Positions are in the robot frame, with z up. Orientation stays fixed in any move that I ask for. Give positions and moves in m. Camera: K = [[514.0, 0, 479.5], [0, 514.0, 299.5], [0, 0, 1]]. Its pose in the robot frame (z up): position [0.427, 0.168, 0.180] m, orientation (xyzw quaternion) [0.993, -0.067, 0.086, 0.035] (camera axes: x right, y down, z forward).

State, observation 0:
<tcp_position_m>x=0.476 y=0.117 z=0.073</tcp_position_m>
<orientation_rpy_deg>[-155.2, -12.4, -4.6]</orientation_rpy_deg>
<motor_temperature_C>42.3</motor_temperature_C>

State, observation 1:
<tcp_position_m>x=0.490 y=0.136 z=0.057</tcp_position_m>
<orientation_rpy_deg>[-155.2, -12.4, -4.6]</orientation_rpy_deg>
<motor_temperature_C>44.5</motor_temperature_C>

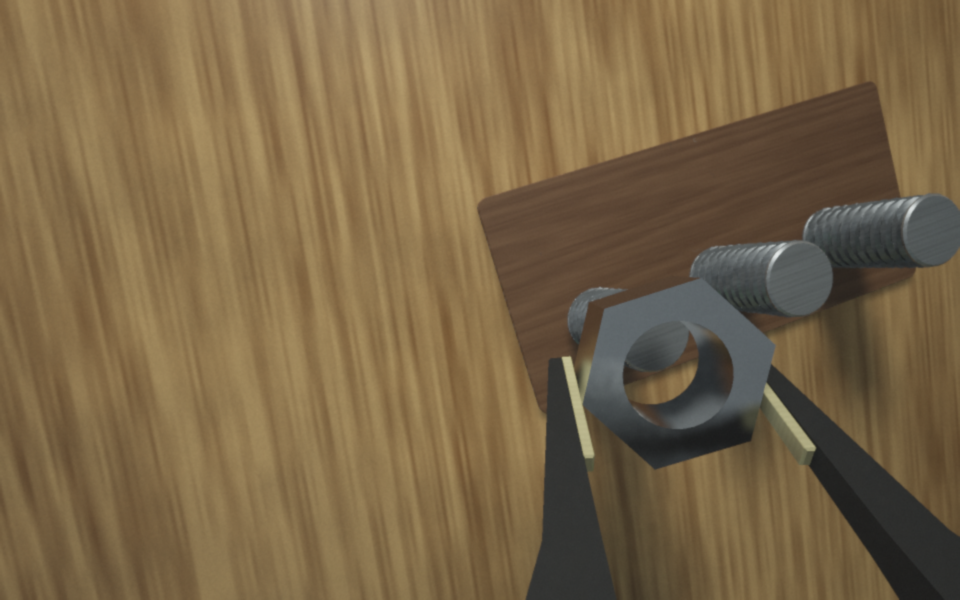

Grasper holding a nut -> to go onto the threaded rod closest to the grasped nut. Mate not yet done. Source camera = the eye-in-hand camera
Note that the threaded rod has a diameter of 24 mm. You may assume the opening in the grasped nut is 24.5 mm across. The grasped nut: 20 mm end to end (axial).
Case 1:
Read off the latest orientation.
[-155.2, -12.4, -4.6]
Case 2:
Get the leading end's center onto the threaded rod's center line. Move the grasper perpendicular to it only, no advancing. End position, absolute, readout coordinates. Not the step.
x=0.498 y=0.140 z=0.057
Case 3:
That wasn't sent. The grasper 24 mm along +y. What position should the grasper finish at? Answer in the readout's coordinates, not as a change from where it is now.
x=0.490 y=0.160 z=0.057
